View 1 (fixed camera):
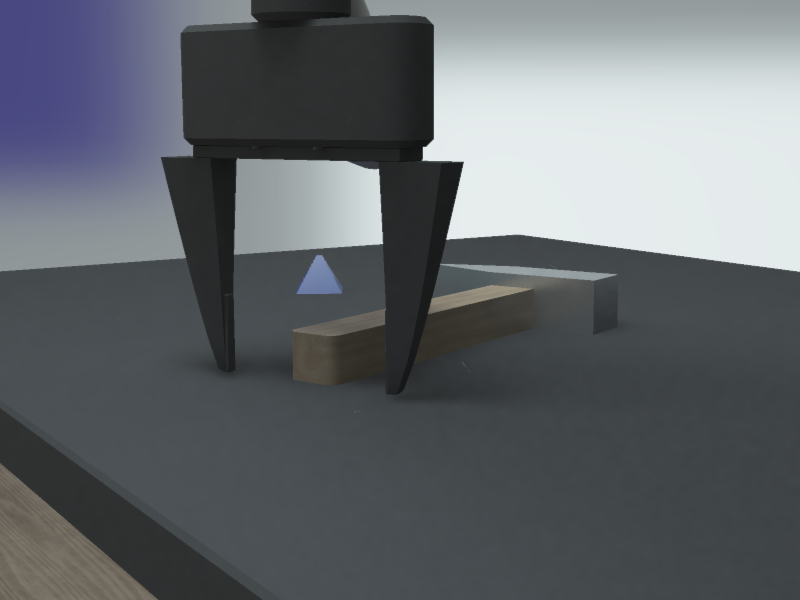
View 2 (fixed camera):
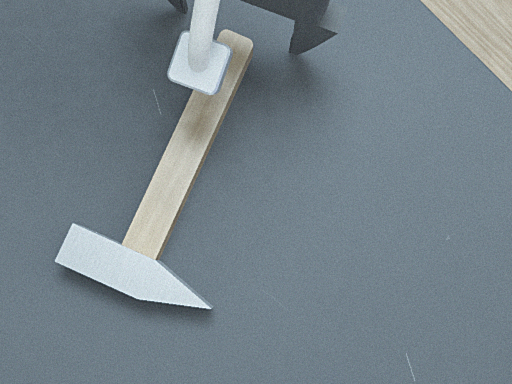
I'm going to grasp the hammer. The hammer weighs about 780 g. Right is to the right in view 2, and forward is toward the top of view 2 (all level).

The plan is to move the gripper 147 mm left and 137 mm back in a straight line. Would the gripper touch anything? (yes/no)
yes
